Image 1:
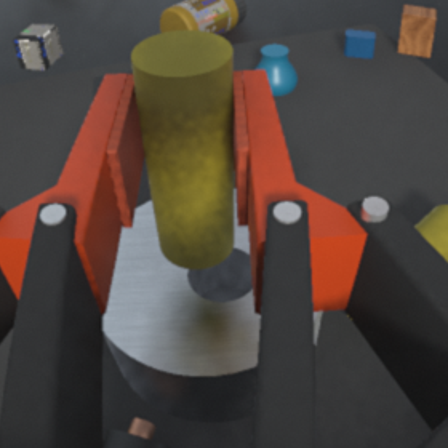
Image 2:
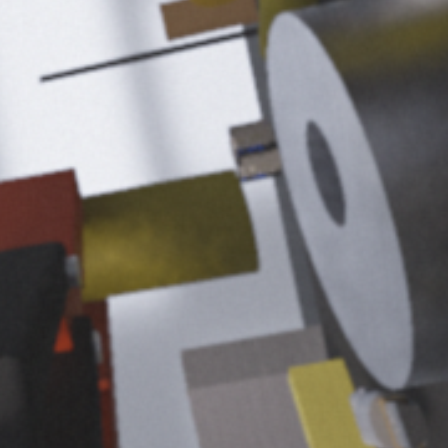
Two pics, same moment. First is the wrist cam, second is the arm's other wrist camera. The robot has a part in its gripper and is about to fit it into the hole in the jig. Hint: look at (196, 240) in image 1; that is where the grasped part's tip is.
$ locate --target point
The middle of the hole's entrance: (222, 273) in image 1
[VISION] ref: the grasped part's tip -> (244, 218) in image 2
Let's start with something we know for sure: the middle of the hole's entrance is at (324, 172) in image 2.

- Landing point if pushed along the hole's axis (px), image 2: (329, 202)
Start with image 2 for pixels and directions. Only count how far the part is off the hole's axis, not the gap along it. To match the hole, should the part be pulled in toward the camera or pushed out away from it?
Pulled in
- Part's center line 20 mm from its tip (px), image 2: (162, 233)
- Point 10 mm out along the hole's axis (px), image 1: (221, 255)
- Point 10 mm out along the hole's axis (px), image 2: (281, 181)
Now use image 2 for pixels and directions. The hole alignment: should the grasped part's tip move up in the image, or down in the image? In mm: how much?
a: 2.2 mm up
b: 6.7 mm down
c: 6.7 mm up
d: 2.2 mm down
c
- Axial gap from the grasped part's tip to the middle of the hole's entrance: 20.1 mm
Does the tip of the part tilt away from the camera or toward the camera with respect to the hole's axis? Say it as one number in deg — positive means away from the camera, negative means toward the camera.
1
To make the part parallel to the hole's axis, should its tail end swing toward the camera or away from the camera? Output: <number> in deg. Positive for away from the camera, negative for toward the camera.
1
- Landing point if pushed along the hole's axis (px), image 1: (201, 276)
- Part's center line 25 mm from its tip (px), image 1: (191, 184)
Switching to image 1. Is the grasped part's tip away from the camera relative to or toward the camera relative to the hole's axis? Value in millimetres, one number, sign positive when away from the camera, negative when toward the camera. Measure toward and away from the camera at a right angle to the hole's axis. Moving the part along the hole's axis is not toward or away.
-0.6
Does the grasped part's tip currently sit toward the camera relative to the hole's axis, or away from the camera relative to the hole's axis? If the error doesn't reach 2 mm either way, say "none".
none
